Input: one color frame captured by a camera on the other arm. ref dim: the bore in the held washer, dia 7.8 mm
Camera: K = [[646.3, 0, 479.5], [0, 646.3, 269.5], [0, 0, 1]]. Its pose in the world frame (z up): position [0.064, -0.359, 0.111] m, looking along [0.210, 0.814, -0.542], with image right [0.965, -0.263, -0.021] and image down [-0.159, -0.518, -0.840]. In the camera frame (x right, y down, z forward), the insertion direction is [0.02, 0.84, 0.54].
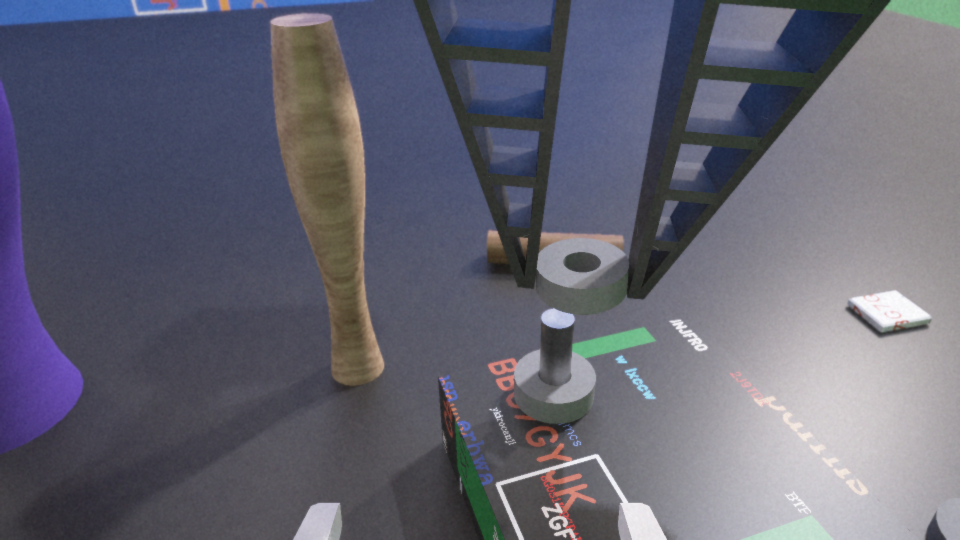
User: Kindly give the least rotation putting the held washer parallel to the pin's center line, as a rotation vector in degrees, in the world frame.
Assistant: [0, 3, 0]
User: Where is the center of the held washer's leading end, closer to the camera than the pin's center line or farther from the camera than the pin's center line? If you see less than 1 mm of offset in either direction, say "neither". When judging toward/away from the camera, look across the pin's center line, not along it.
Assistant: neither
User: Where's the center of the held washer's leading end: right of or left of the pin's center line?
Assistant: right
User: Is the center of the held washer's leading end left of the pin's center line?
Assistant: no
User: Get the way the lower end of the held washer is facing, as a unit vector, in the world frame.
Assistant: [0.04, 0.00, -1.00]
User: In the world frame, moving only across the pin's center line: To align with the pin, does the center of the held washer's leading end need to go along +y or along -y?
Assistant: +y
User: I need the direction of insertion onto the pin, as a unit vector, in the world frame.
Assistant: [0.00, 0.00, -1.00]
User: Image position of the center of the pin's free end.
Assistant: [557, 318]
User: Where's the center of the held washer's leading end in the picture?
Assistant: [581, 288]
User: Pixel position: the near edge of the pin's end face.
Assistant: [557, 328]
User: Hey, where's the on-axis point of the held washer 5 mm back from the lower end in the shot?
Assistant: [581, 268]
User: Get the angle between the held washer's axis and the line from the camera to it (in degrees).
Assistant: 54.6°
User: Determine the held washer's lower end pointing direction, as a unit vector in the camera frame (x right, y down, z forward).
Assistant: [0.06, 0.83, 0.55]
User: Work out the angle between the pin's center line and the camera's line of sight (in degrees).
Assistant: 53.1°
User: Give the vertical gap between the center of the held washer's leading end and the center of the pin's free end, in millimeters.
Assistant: 8.7 mm
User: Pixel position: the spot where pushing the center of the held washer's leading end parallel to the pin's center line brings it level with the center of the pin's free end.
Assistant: [578, 320]
